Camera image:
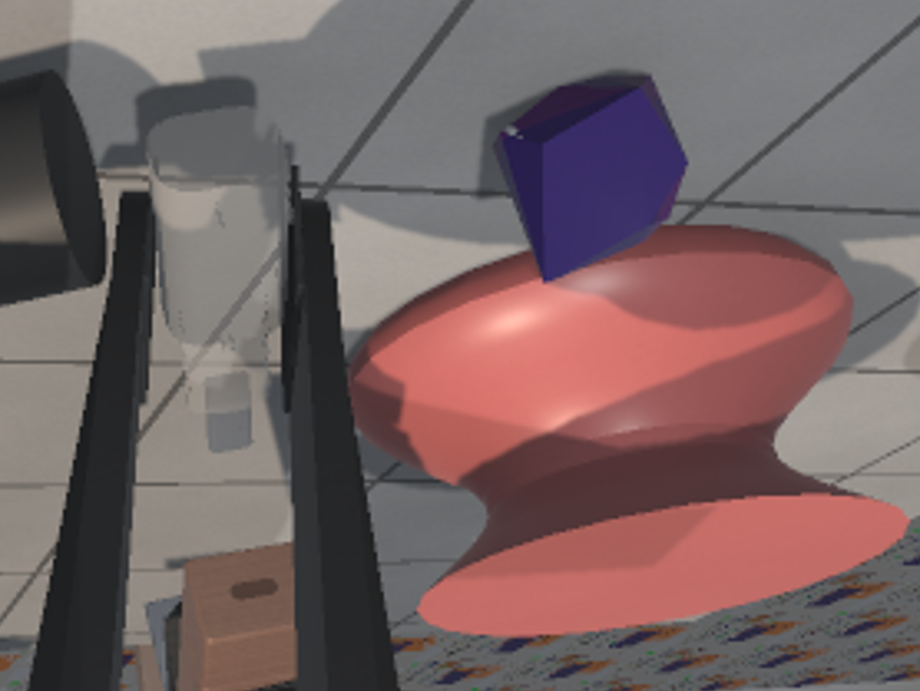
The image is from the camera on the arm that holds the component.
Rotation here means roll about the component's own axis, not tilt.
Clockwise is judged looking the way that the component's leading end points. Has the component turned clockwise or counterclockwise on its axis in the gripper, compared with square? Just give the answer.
counterclockwise
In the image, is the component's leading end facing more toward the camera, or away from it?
away
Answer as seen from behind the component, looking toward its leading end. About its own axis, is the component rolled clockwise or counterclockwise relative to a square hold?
counterclockwise
